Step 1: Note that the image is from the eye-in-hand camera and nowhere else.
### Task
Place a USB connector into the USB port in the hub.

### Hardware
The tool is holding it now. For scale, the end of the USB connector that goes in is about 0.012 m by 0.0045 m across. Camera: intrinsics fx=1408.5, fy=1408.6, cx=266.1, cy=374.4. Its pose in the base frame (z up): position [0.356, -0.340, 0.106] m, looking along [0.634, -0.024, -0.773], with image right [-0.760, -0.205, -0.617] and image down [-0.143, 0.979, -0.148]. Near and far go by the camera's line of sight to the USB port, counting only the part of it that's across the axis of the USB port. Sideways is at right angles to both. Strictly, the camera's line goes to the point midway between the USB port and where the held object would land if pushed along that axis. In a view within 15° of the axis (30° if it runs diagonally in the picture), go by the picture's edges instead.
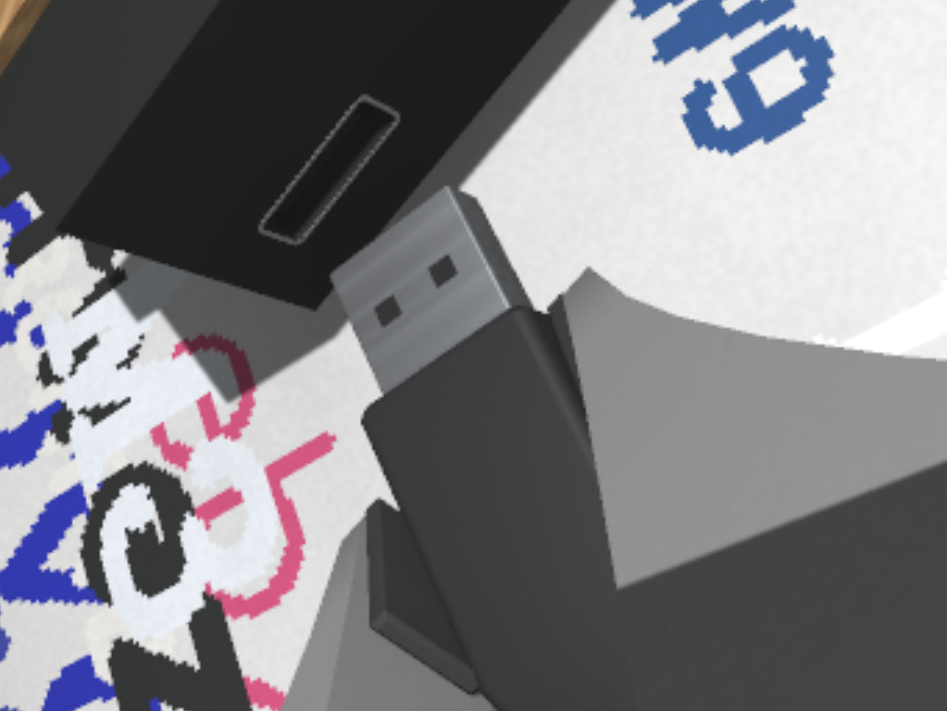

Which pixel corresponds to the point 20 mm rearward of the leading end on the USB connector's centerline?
[511, 463]
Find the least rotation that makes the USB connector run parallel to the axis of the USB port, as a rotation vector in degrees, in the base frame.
[0, 1, 15]
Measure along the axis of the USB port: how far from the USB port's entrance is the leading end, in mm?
5.7 mm
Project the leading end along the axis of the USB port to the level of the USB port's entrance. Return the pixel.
[360, 190]
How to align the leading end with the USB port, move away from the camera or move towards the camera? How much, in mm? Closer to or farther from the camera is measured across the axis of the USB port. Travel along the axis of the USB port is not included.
4.4 mm towards
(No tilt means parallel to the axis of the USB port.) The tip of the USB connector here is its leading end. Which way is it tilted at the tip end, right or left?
right
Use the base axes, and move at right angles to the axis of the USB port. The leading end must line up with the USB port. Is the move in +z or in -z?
+z
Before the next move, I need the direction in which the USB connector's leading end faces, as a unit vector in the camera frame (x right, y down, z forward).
[-0.35, -0.84, 0.42]
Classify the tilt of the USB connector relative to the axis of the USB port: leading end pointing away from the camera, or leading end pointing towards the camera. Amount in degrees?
5° towards
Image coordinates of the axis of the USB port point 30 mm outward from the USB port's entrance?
[579, 450]
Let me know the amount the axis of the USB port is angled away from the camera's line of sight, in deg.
53
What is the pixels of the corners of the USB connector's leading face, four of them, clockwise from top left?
[326, 274], [447, 182], [477, 196], [359, 285]
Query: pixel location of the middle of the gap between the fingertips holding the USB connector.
[504, 437]
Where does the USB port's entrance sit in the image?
[329, 173]
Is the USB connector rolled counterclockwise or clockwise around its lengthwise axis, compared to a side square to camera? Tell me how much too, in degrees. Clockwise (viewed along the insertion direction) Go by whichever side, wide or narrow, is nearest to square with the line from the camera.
23° counterclockwise
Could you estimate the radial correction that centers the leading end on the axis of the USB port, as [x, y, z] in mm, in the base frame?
[-0.2, -0.2, 4.5]
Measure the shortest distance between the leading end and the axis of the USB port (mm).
4.5
